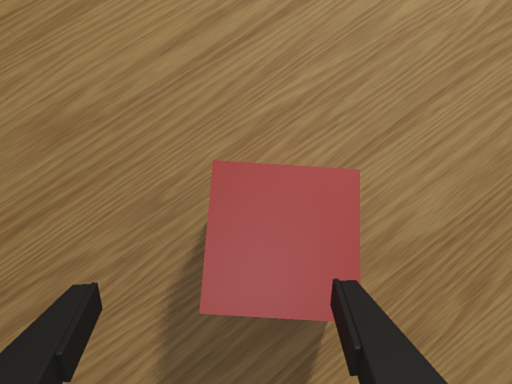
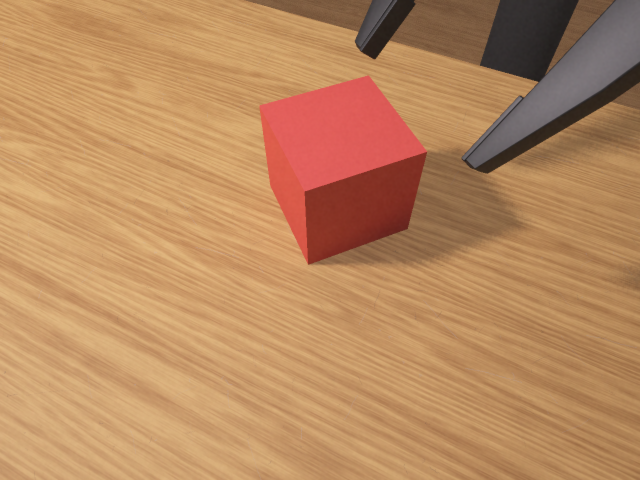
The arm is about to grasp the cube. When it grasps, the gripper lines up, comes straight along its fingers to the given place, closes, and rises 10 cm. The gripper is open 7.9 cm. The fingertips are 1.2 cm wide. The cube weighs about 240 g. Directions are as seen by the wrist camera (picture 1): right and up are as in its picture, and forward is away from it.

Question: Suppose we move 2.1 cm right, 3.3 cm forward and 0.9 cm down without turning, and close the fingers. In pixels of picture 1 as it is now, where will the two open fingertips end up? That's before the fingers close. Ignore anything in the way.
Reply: (180, 296) and (367, 293)

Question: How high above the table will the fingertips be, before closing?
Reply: 5.7 cm

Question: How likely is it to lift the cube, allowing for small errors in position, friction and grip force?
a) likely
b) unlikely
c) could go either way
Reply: a

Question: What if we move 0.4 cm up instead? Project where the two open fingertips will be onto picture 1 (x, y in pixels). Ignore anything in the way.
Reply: (100, 283) and (331, 279)

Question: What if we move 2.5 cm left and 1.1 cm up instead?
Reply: (28, 261) and (260, 258)
